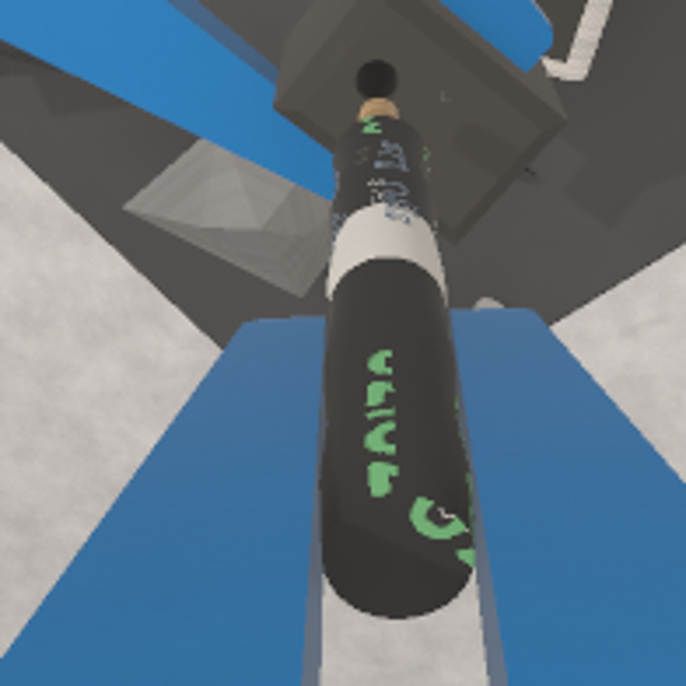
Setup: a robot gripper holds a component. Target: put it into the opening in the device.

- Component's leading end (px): (378, 116)
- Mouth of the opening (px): (377, 81)
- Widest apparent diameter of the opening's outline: 39 px
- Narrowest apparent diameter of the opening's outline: 38 px
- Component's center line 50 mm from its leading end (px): (387, 316)
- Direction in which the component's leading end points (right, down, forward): [0.01, -0.49, 0.87]
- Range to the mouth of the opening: 16.7 cm
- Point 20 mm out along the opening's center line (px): (379, 136)
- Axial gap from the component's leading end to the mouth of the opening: 13.2 mm
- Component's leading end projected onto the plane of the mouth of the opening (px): (377, 81)
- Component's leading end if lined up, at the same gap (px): (378, 116)
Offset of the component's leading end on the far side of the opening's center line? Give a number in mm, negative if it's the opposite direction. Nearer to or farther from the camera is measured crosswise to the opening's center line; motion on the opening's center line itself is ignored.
0.0
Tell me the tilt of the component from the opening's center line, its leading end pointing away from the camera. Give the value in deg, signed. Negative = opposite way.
0
